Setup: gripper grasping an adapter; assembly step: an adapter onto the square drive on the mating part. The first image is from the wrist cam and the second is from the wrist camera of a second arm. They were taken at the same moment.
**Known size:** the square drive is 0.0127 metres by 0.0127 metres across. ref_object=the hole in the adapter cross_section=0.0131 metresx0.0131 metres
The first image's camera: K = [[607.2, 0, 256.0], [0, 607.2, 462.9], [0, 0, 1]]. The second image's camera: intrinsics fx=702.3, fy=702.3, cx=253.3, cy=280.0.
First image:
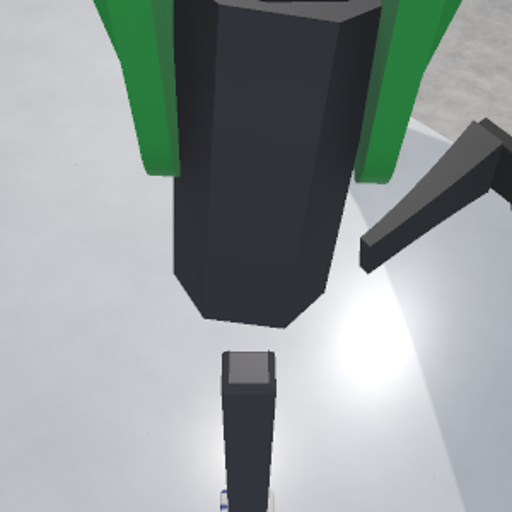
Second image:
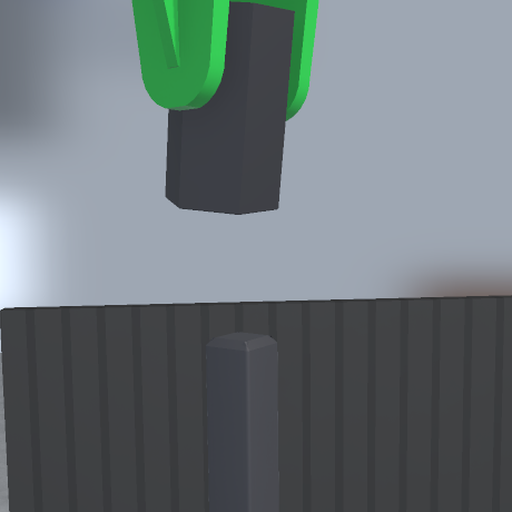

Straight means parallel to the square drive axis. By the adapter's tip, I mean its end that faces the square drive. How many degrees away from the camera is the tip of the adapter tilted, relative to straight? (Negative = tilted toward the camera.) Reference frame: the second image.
10°

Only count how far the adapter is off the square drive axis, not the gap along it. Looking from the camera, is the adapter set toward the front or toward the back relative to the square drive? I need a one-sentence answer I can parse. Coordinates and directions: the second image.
It is set toward the back.

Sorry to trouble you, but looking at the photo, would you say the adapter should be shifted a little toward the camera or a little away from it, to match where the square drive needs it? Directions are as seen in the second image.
toward

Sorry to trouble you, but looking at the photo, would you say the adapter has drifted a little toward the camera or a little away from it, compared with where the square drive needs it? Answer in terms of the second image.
away

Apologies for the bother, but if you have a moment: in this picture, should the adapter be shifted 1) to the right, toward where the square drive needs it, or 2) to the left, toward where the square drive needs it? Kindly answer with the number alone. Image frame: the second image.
1

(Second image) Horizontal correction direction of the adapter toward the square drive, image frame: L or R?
R

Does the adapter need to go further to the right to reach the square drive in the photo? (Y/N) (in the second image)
Y

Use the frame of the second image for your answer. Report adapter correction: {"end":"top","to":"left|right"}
{"end":"top","to":"left"}

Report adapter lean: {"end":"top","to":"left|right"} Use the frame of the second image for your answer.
{"end":"top","to":"right"}
